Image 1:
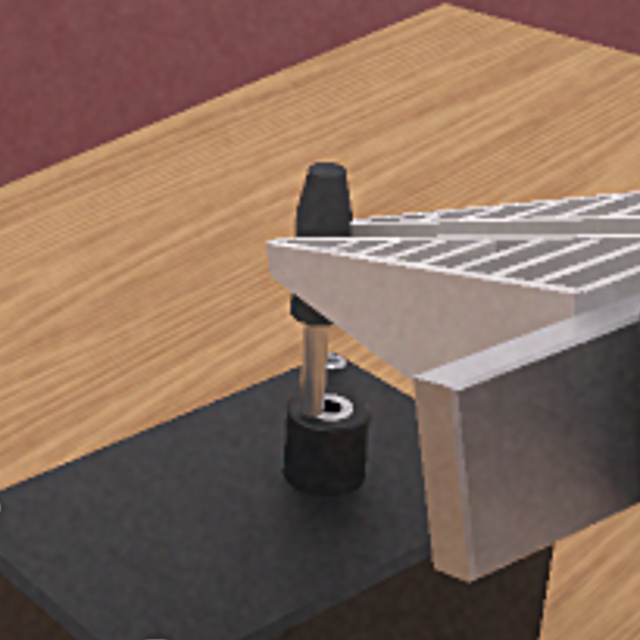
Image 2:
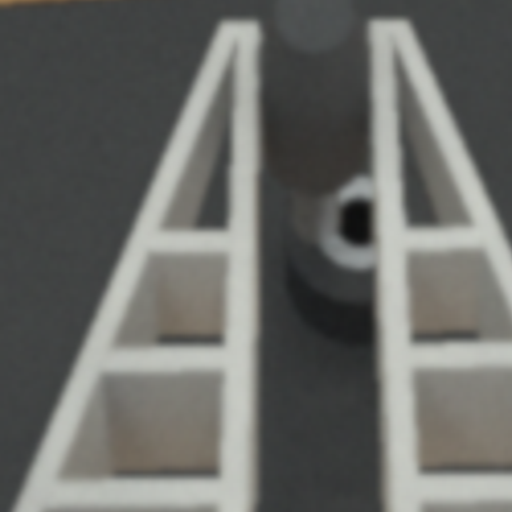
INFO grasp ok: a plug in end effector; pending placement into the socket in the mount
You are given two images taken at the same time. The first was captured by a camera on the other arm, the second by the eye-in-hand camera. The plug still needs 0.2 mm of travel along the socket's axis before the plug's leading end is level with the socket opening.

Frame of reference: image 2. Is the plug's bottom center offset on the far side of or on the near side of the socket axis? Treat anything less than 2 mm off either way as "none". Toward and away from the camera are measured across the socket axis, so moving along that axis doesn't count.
none
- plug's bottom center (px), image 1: (310, 413)
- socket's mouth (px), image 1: (328, 407)
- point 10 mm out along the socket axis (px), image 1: (332, 352)
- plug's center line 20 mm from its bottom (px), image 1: (318, 301)
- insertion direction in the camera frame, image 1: [0.00, 0.86, 0.52]
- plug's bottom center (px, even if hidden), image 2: (316, 222)
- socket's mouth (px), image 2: (359, 222)
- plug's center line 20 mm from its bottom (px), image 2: (315, 134)
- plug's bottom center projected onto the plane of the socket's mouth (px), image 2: (316, 223)
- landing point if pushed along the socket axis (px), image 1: (310, 414)
